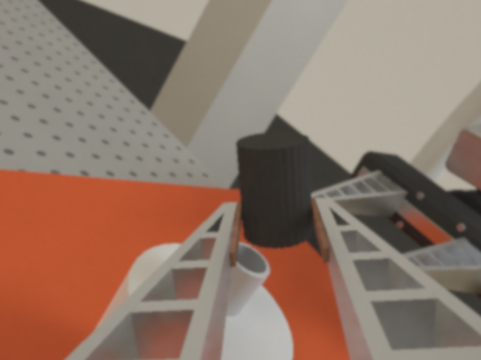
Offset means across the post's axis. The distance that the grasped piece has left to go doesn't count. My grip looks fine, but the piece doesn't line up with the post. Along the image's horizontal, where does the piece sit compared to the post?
To the right of it.

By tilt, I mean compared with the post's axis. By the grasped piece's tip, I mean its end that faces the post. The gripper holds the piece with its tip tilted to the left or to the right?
The tip is tilted to the right.

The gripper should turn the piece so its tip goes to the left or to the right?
So the tip goes to the left.

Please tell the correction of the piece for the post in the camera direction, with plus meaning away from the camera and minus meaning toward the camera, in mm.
-2.8 mm

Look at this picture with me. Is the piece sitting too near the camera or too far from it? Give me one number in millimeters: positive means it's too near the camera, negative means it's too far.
-2.8 mm
